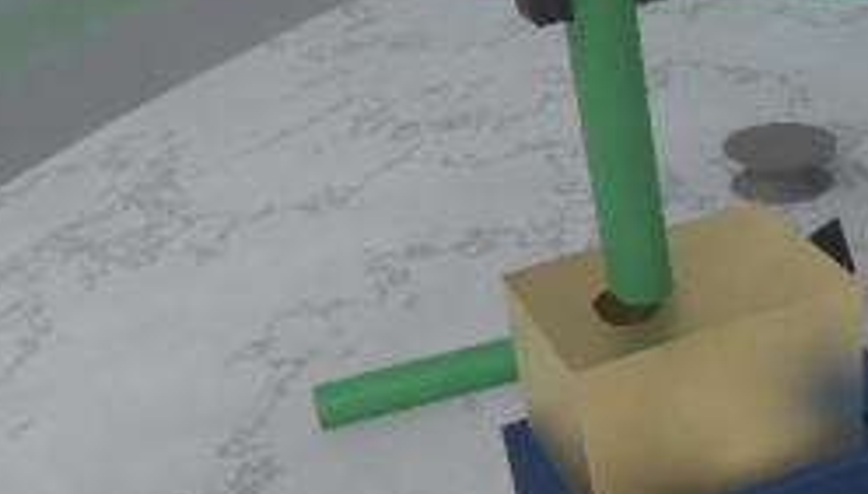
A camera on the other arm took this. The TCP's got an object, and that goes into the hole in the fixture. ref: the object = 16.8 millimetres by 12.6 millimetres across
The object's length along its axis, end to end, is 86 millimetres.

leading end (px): (640, 285)
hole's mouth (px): (626, 305)
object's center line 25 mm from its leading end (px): (624, 181)
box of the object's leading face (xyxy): [608, 267, 673, 304]
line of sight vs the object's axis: 61°
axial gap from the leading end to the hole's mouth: 1 mm
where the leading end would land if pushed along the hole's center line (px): (641, 291)
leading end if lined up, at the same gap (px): (625, 299)
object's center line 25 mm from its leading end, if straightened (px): (628, 180)

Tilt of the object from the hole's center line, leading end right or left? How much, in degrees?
2° right

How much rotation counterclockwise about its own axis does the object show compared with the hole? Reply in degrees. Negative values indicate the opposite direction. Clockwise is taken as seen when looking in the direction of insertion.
1

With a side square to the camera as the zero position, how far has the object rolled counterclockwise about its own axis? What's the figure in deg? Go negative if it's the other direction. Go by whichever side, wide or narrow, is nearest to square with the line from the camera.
20

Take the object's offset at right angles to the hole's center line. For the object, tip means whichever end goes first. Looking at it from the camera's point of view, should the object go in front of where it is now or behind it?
front

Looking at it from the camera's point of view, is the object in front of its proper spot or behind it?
behind
